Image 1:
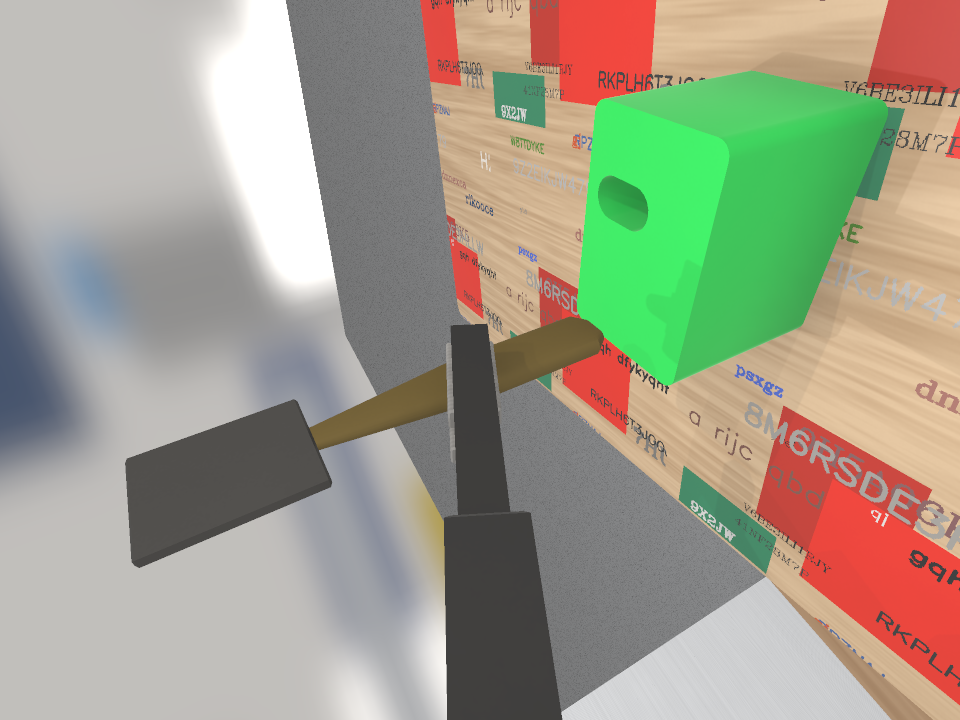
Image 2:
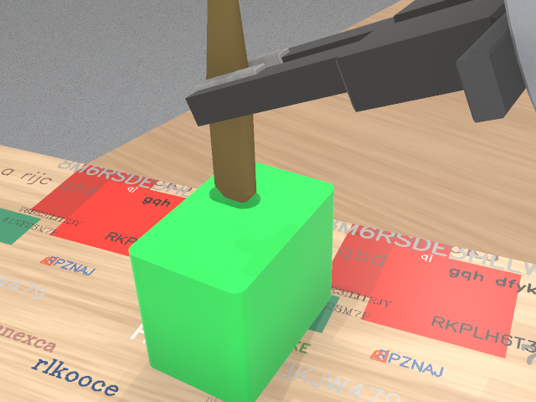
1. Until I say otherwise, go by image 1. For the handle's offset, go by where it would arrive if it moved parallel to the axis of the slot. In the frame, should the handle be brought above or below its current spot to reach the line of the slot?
Above
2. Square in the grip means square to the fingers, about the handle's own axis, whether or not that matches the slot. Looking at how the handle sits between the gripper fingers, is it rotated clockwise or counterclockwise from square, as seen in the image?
Counterclockwise
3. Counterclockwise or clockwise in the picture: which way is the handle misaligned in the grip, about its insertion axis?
counterclockwise
